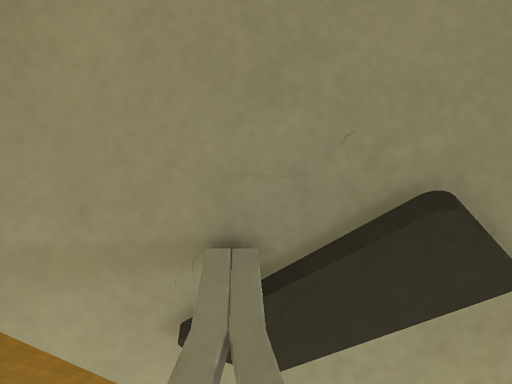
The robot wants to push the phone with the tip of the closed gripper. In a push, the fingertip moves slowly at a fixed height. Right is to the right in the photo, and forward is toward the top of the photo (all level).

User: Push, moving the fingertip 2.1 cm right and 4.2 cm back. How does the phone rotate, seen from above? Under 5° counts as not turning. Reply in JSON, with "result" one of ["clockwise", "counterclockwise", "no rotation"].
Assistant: {"result": "counterclockwise"}

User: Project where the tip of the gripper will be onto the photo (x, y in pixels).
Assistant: (282, 312)

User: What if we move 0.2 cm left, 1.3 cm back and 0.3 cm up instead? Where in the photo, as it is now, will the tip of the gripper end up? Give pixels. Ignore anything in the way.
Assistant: (229, 287)
